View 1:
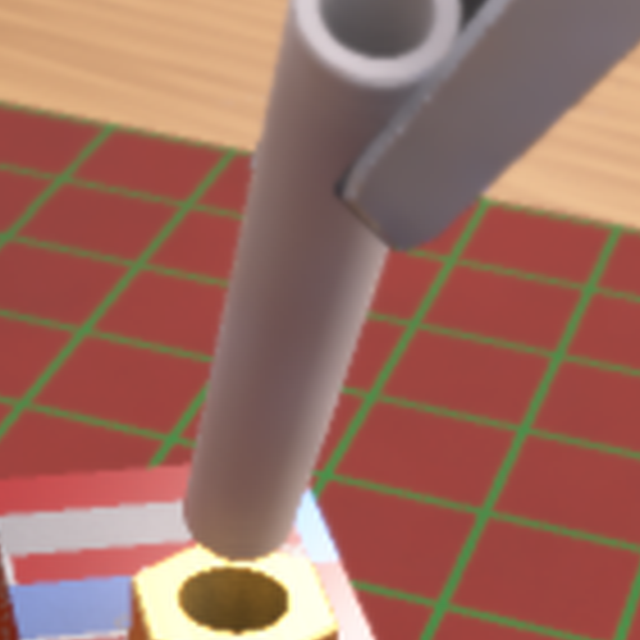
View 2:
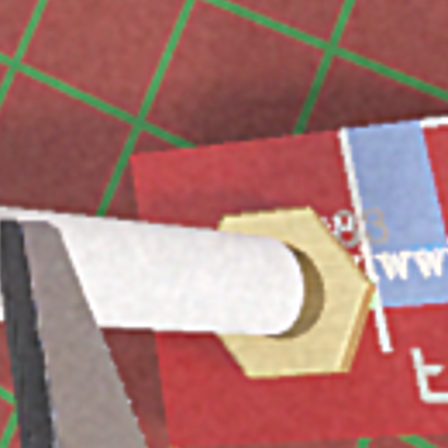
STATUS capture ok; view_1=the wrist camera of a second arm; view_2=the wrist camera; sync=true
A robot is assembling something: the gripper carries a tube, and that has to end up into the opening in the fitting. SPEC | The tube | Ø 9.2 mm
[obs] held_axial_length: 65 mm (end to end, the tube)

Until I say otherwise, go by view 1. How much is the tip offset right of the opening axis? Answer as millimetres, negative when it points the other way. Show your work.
Tip at [239, 510], opening at [234, 599]
Gap along the axis ≈ 9.0 mm
Pushed straight in, it lands at [234, 599]
Its miss has a component of 0.1 px right
Scale that way ≈ 11.88 px/mm
Offset = 0.1 / 11.88 = 0.0 mm
Answer: 0.0
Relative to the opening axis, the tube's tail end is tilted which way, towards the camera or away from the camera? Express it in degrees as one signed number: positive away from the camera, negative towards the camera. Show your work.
If it were straight, the tube would be seen about 56° from end-on
It's seen about 25° from end-on
Its tail end leans 56 - 25 = 31° towards the camera, so its tip points away from the camera
Answer: -31
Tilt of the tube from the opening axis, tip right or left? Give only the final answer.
Left
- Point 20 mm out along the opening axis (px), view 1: [246, 393]
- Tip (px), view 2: [265, 284]
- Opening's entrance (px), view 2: [277, 289]
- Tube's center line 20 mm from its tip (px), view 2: [123, 272]
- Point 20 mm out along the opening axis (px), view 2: [247, 277]
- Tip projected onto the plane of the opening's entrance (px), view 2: [278, 289]
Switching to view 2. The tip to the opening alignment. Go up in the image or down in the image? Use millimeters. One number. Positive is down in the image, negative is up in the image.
0.0
